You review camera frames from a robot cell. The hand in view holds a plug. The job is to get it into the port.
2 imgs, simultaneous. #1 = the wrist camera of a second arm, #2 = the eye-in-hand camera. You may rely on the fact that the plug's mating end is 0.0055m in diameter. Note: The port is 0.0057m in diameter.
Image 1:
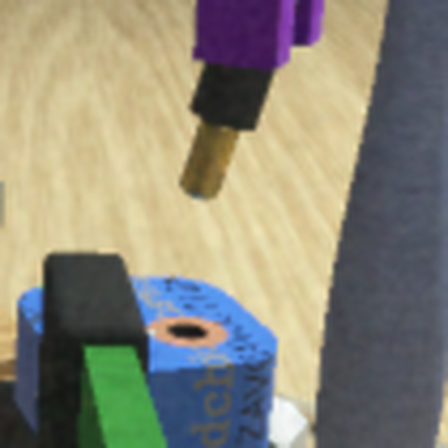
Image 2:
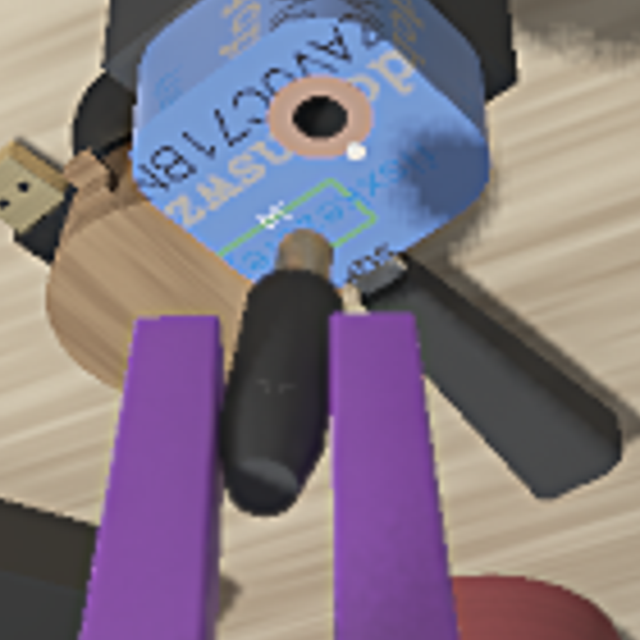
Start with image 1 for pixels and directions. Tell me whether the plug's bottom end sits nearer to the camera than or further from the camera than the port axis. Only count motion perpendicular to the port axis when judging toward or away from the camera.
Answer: further

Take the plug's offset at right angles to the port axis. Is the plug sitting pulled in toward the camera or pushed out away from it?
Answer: Pushed out away from the camera, 1.5 mm.

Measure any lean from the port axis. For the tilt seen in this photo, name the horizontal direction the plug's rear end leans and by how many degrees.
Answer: Right, 13°

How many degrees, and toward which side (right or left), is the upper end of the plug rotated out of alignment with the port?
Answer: 13° to the right
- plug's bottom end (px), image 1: (197, 195)
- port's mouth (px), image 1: (187, 331)
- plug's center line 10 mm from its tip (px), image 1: (219, 125)
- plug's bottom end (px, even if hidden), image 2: (306, 248)
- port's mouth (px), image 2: (320, 117)
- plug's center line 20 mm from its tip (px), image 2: (284, 365)
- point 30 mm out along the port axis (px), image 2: (321, 324)
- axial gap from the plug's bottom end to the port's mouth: 19.2 mm
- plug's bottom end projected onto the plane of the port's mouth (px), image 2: (306, 121)
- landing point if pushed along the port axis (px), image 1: (187, 327)
